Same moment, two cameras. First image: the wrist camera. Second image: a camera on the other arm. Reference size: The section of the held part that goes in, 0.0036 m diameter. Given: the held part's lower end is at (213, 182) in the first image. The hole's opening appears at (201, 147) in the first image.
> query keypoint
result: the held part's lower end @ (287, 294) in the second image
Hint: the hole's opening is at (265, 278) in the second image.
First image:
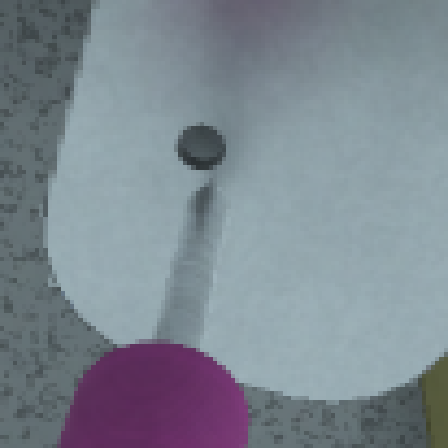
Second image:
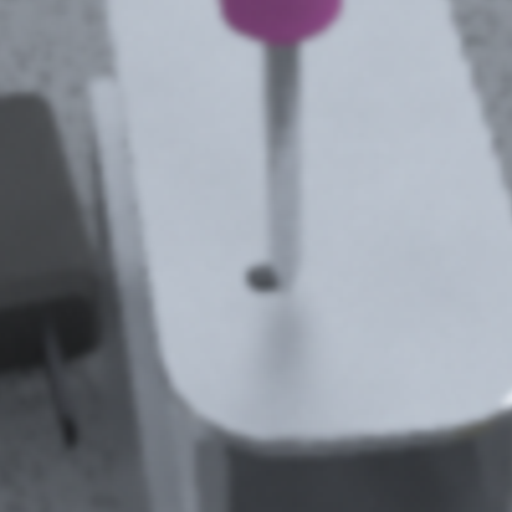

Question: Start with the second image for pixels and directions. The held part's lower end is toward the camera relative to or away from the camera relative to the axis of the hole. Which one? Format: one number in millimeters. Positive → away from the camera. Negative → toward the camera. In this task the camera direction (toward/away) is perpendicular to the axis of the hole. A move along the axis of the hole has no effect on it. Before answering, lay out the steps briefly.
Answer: The second image: leading end at (287, 294), hole at (265, 278)
The first image: leading end at (213, 182), hole at (201, 147)
Let g be the gap along the axis, d the offset away from the second image's camera, and s the offset to the right in the second image
s ≈ 2.1 mm
In the second image it looks -1.6 mm out along the axis: 0.71 g + 0.71 d = -1.6
In the first image it looks 2.7 mm out along the axis: 0.39 g - 0.89 d + 0.21 s = 2.7
Solving: g = 0.2 mm, d = -2.5 mm
So: -2.5
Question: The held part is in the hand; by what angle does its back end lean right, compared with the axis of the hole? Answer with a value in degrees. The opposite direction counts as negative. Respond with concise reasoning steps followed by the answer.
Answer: Leading end at (287, 294)
30 mm back along its center line: (281, 62)
If it were straight, that would be at (287, 62)
The difference has a component of 6.0 px left
At about 10.92 px/mm, that's 6.0 / 10.92 = 0.5 mm
Its back end leans asin(0.5 / 30) = 1° that way, so its leading end points right
So: -1
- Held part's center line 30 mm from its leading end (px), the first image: (172, 363)
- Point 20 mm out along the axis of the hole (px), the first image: (179, 256)
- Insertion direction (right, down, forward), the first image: [-0.02, -0.46, 0.89]
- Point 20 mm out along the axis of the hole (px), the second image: (264, 127)
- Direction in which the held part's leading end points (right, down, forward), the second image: [0.04, 0.81, 0.59]
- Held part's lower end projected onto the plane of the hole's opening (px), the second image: (287, 296)
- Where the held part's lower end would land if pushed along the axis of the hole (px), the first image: (213, 182)
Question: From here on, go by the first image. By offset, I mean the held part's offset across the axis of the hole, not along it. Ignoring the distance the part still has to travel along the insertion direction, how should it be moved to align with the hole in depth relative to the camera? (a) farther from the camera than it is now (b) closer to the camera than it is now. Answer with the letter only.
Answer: b
